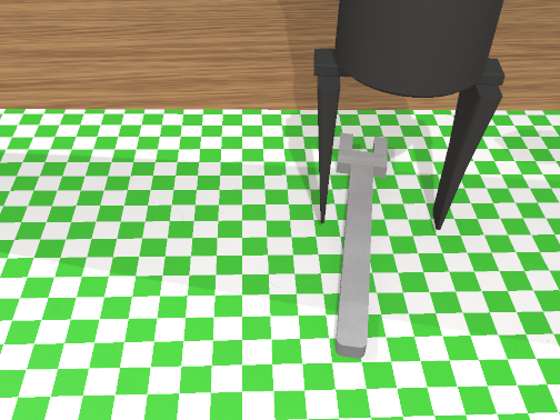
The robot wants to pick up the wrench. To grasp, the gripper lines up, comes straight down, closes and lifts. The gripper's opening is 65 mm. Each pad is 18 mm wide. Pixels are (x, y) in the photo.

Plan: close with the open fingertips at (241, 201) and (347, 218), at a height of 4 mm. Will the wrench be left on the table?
Yes
